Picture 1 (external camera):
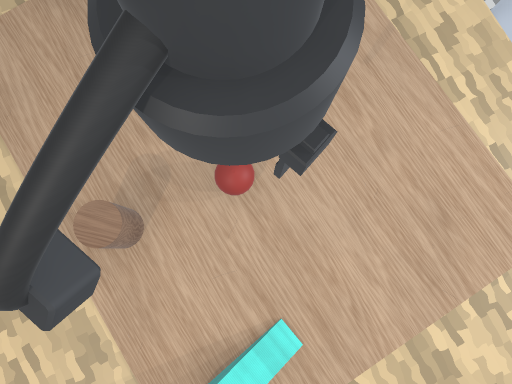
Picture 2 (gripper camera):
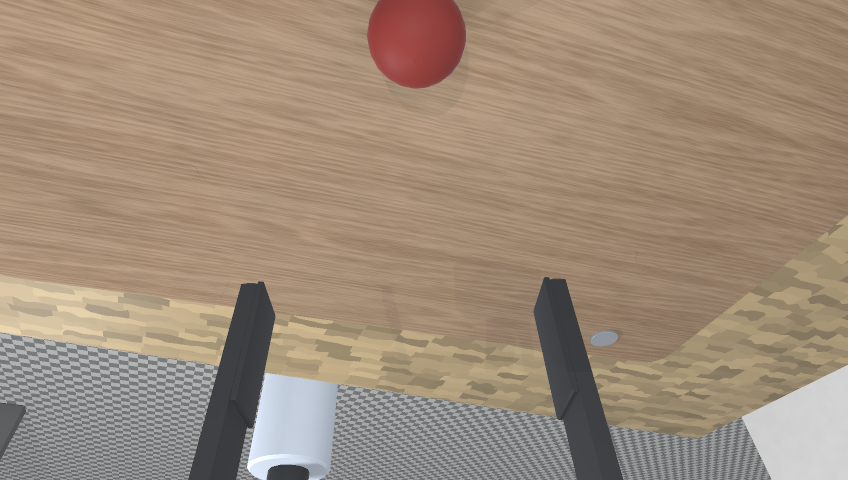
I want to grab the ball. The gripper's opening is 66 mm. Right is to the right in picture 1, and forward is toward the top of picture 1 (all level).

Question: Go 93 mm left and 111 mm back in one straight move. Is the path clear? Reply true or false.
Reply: true
